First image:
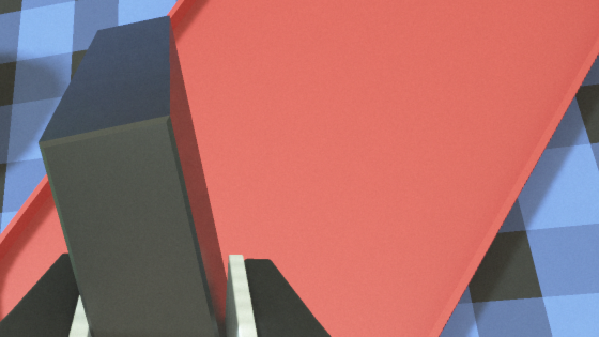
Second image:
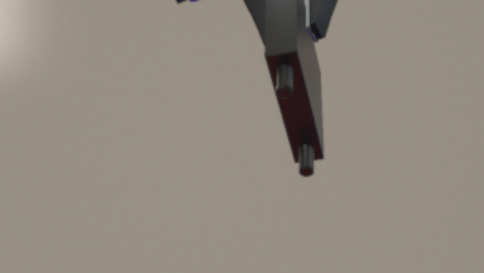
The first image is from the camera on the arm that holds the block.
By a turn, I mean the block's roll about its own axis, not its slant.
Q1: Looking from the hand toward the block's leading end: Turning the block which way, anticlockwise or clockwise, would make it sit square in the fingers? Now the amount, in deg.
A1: 14° clockwise
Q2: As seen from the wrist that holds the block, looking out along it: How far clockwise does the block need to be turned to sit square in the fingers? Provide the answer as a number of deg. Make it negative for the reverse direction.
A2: 14
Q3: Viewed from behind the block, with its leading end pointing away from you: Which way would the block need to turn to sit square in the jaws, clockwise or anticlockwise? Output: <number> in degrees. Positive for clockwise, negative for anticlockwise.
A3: 14
